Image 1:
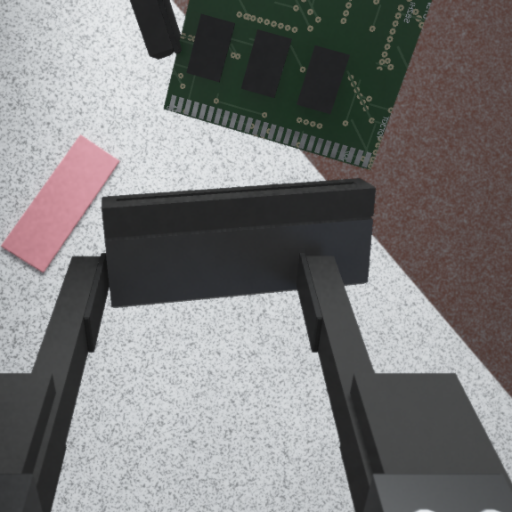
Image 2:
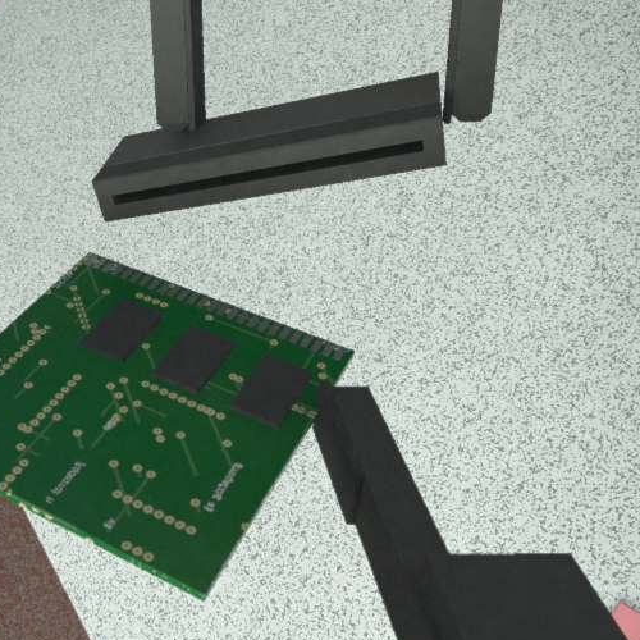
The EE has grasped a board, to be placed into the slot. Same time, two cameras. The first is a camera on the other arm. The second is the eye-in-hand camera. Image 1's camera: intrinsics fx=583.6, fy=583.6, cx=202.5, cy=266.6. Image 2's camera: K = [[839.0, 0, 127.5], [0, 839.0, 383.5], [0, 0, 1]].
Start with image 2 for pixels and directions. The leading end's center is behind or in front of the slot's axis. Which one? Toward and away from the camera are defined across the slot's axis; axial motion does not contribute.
behind
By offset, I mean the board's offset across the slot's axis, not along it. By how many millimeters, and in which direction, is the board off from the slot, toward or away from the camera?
22.2 mm away from the camera
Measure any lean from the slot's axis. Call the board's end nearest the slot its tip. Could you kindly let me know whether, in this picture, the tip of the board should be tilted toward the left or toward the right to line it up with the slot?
The tip should be tilted toward the left.
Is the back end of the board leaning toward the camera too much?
No
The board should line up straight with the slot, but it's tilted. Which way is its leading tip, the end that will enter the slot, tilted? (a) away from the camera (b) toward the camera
b
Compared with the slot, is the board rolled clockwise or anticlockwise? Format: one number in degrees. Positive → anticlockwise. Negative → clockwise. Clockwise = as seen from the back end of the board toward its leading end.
-20
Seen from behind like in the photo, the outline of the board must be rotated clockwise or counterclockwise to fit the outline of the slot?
counterclockwise
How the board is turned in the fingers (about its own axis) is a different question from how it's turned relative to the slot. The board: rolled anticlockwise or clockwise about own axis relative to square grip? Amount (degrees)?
0 degrees
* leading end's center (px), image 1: [265, 139]
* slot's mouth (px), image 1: [238, 191]
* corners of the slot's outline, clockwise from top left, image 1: [118, 198], [351, 181], [354, 183], [118, 201]
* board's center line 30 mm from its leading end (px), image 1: [302, 12]
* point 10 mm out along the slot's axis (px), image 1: [238, 145]
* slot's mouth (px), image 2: [257, 174]
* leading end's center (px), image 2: [213, 300]
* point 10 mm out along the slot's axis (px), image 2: [248, 199]
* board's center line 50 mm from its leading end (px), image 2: [57, 484]
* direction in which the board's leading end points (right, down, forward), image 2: [0.52, -0.59, 0.62]
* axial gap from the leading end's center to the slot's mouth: 7.5 mm
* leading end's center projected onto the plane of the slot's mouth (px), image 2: [221, 280]
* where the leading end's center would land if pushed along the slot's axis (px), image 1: [264, 168]
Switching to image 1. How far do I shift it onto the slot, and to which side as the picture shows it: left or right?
6.1 mm to the left
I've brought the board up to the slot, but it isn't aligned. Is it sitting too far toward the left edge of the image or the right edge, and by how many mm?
The right edge, 6.1 mm
